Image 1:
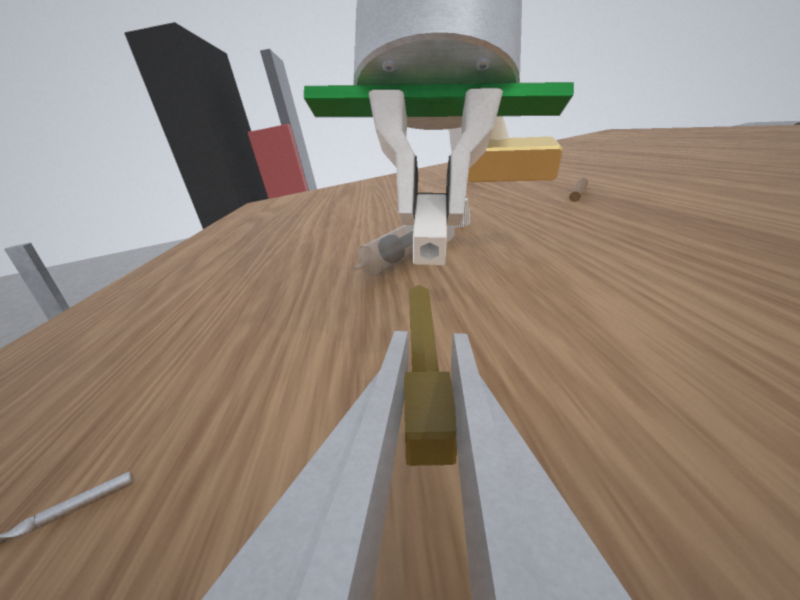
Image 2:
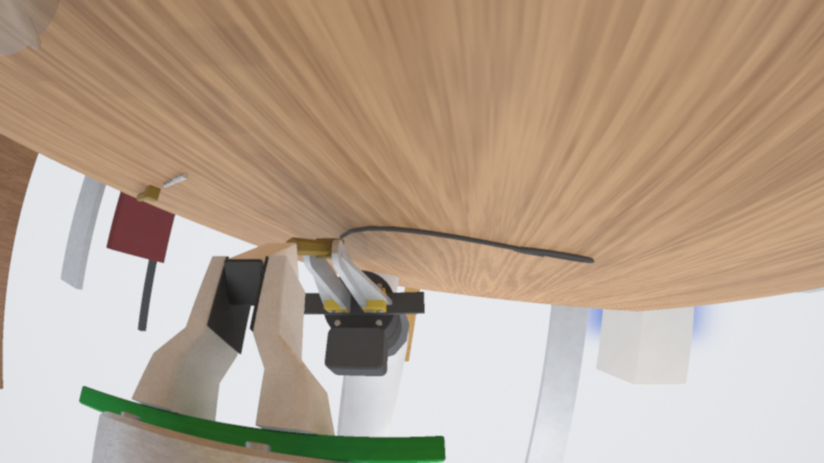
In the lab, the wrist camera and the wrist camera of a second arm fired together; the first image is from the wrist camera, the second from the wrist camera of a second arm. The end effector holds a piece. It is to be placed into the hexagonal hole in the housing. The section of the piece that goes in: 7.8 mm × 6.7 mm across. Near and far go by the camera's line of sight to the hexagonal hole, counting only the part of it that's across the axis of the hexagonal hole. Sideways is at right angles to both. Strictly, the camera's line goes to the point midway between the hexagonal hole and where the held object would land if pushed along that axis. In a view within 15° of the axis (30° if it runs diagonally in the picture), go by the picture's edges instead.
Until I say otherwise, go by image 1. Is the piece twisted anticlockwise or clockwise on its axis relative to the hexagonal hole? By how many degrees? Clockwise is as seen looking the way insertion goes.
0 deg

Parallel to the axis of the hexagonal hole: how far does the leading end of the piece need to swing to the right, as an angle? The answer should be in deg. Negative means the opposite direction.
5

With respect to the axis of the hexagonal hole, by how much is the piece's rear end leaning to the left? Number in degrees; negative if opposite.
-5

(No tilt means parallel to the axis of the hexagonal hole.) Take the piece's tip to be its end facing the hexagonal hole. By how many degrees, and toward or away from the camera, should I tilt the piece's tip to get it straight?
11 degrees, toward the camera.

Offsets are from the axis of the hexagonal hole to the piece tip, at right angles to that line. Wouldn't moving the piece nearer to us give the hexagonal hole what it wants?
Yes

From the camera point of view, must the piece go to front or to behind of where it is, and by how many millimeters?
To front, 2 mm
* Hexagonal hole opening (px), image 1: (429, 251)
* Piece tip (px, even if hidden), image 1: (418, 293)
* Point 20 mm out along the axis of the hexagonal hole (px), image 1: (427, 287)
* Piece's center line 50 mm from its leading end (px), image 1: (428, 410)
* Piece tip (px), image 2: (292, 246)
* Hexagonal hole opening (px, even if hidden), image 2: (282, 261)
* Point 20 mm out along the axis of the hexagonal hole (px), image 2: (298, 251)
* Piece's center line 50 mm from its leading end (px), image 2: (329, 248)
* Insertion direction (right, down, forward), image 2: [0.02, 0.10, -0.99]
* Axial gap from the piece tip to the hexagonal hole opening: 21 mm
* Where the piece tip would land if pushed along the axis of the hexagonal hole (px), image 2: (274, 255)
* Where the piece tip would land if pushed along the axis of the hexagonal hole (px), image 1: (421, 255)
